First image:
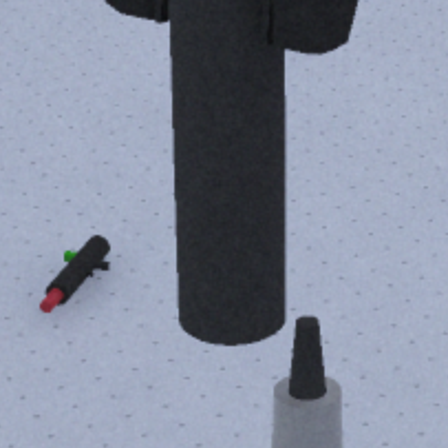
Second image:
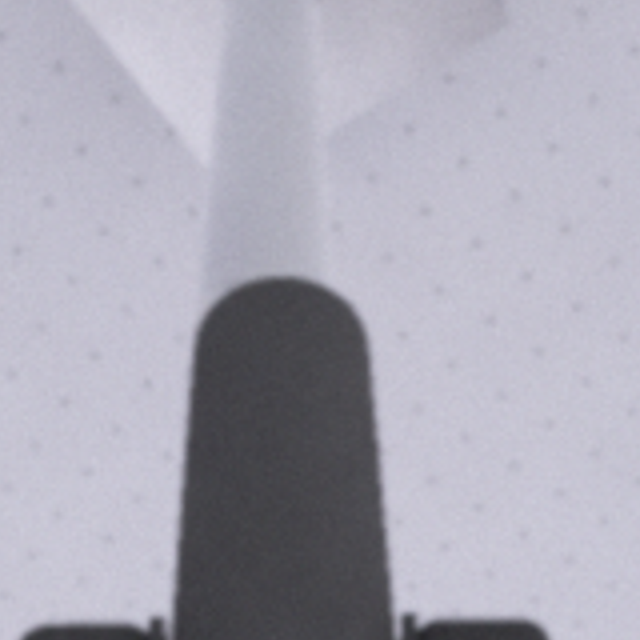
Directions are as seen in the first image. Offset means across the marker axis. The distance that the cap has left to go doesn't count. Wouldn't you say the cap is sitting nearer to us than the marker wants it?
Yes
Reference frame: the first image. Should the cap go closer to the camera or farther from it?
Farther
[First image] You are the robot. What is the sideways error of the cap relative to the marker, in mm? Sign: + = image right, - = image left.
-8.1 mm
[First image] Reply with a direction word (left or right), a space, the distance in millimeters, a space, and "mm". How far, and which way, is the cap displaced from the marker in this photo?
left 8.1 mm
